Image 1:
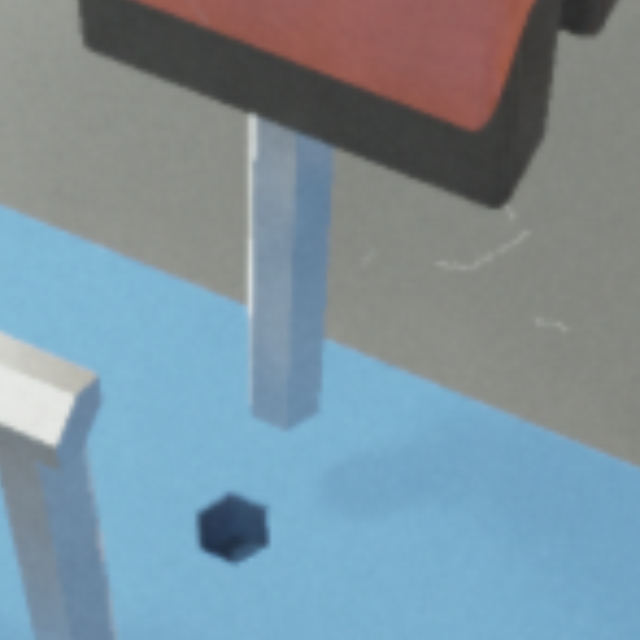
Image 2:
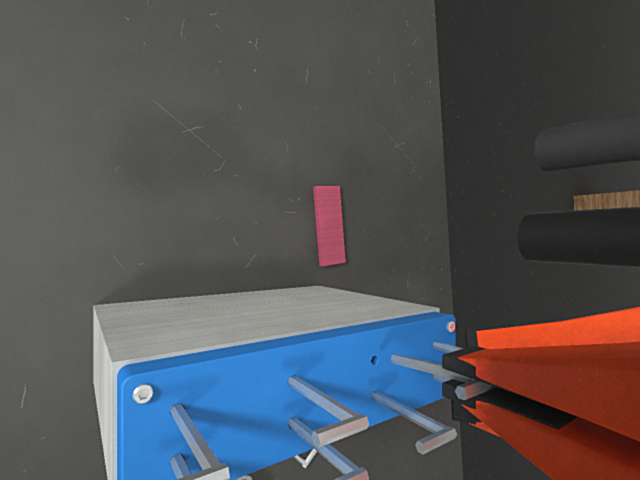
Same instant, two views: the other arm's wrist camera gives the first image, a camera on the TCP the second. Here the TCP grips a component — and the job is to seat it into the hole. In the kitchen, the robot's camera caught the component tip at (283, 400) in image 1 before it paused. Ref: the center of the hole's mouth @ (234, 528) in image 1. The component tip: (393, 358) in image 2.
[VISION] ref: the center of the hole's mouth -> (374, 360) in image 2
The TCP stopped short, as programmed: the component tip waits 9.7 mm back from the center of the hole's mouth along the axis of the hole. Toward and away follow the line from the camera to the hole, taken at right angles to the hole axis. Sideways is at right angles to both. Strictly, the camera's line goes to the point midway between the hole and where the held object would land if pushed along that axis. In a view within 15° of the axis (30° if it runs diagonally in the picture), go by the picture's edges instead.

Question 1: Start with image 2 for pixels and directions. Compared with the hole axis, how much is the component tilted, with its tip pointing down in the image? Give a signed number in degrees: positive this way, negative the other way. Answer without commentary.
5
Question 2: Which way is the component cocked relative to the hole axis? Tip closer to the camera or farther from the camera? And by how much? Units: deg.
3 deg farther
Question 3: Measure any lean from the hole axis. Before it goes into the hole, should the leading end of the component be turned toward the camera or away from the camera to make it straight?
toward
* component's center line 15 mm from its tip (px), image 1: (289, 210)
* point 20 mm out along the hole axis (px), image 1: (222, 331)
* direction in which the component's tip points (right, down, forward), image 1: [-0.02, 0.52, 0.85]
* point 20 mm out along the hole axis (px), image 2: (410, 374)
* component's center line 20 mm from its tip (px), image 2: (433, 368)
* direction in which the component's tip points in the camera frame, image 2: [-0.55, 0.09, 0.83]
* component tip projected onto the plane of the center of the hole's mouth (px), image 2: (377, 352)
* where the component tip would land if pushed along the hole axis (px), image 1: (285, 492)
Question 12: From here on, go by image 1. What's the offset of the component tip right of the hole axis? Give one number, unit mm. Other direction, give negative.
2.8
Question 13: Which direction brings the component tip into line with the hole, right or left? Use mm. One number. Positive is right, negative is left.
-2.8
